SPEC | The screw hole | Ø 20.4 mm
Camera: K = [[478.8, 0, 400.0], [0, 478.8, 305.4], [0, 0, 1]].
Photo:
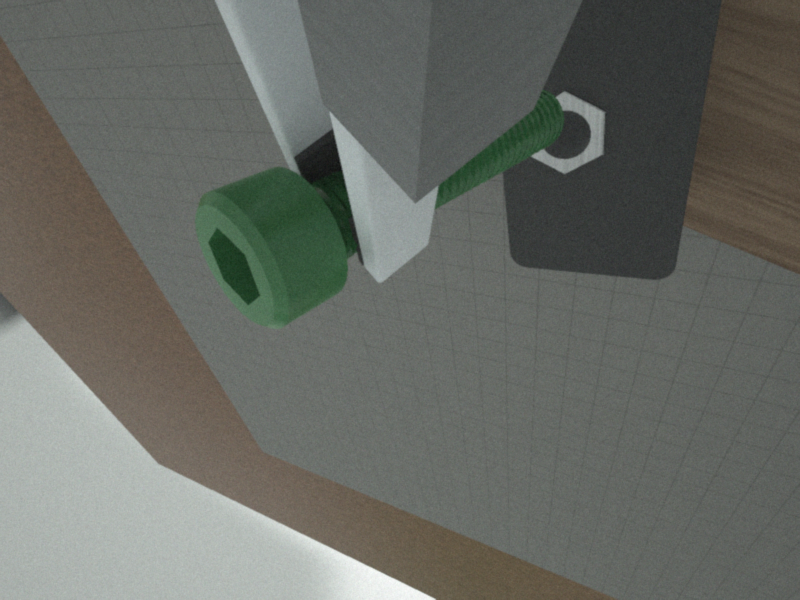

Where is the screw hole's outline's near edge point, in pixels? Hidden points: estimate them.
[578, 113]
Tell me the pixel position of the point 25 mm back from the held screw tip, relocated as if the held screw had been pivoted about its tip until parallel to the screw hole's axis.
[518, 150]
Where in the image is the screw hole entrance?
[564, 135]
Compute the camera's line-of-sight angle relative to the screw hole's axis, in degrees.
25
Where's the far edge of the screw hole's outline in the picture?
[551, 156]
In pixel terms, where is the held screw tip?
[538, 118]
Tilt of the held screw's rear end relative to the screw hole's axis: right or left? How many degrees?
17° left
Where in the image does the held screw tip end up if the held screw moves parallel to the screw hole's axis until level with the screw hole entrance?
[558, 88]
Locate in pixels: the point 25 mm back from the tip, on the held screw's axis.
[497, 138]
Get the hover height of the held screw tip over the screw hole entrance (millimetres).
29.4
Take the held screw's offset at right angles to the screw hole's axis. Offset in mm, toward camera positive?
15.0 mm
